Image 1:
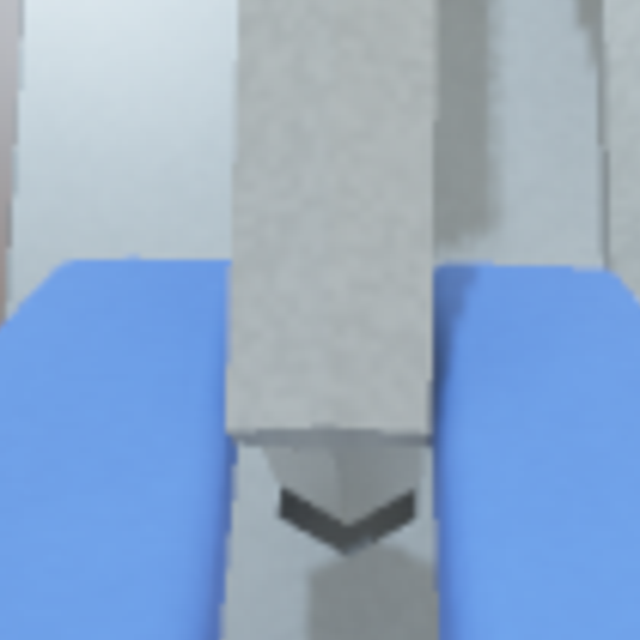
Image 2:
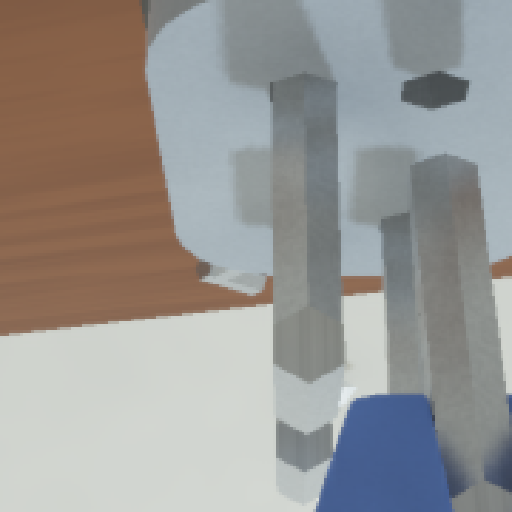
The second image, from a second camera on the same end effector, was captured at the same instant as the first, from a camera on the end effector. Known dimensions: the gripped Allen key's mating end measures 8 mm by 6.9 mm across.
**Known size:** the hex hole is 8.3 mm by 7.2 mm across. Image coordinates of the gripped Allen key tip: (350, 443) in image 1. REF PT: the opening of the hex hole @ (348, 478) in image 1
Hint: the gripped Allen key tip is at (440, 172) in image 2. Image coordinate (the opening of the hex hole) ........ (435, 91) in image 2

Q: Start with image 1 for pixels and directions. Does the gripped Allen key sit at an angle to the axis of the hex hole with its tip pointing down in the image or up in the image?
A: up
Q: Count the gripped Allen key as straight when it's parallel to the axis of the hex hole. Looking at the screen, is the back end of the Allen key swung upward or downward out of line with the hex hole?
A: downward
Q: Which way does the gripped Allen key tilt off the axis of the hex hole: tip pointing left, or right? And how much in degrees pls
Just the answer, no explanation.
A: 1° right
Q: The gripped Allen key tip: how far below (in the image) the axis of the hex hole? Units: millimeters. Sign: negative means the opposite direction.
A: 1
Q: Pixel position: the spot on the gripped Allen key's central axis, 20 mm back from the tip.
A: (342, 393)
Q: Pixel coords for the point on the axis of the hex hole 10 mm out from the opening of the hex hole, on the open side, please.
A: (350, 430)
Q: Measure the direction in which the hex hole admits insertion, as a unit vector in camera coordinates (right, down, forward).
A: [-0.06, 0.39, 0.92]
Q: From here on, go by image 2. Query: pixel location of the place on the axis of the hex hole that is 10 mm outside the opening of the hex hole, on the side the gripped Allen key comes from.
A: (440, 173)
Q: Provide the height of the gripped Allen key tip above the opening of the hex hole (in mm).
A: 10
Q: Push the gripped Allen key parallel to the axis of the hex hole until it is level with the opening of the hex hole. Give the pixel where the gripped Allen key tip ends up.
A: (435, 87)
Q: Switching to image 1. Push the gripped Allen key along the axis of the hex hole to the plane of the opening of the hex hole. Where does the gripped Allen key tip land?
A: (349, 492)
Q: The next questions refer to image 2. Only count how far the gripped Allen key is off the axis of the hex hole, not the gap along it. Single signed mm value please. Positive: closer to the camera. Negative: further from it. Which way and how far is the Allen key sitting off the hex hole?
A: 1
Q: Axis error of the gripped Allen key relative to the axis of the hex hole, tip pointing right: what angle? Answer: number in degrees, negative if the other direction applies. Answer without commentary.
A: -2
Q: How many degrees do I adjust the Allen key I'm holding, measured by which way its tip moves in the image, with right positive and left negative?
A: 2°
